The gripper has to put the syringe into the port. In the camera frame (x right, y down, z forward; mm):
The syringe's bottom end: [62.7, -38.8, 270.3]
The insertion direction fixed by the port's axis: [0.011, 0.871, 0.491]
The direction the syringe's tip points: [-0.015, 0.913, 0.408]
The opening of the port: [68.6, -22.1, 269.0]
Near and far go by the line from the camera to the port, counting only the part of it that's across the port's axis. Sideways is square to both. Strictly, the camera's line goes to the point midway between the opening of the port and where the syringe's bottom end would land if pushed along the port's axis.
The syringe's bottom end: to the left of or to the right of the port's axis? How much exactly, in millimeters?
7.9 mm left
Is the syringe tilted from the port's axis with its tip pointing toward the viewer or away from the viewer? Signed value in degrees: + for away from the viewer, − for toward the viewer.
-5.5
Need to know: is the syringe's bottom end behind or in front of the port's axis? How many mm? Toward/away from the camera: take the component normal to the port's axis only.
7.6 mm behind
